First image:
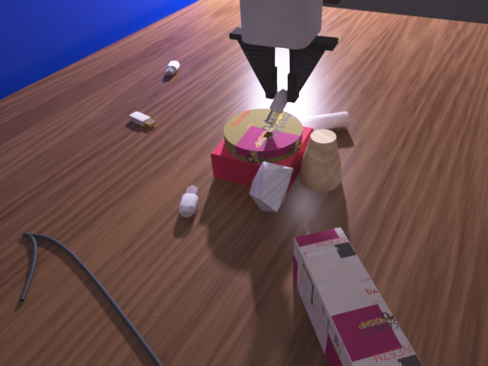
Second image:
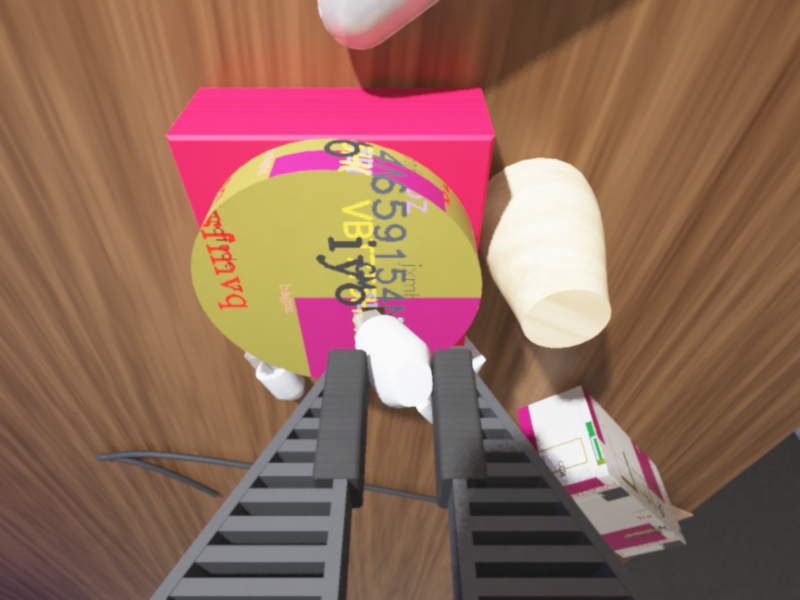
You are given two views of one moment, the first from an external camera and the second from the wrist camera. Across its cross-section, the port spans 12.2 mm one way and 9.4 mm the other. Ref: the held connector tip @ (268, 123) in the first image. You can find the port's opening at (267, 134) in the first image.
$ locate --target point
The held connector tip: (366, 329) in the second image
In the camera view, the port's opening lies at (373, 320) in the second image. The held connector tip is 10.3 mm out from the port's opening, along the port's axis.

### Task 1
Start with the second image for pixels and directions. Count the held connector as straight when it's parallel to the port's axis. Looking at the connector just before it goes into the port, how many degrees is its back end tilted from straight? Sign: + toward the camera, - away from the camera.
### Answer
+30.8°
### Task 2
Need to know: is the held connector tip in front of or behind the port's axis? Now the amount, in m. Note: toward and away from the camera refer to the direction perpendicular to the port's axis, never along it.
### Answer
0.0068 m in front
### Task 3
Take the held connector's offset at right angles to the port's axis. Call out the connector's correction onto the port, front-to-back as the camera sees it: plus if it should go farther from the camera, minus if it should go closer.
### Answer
+6.8 mm
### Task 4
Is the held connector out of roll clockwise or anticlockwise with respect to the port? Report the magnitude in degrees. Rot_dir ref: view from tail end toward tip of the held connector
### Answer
0.0°
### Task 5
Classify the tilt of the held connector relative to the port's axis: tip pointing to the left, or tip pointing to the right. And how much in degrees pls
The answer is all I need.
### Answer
16.8° left
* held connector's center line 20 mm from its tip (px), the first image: (277, 106)
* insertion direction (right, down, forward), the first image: [0.06, 0.77, 0.64]
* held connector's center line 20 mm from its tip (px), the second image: (387, 353)
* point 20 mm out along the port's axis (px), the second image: (371, 369)
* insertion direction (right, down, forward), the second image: [0.00, -0.71, 0.71]
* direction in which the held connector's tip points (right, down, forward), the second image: [-0.33, -0.25, 0.91]
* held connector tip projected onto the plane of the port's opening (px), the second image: (368, 305)
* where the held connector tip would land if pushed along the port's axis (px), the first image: (269, 131)
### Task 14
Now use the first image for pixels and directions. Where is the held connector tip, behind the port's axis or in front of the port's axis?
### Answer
behind
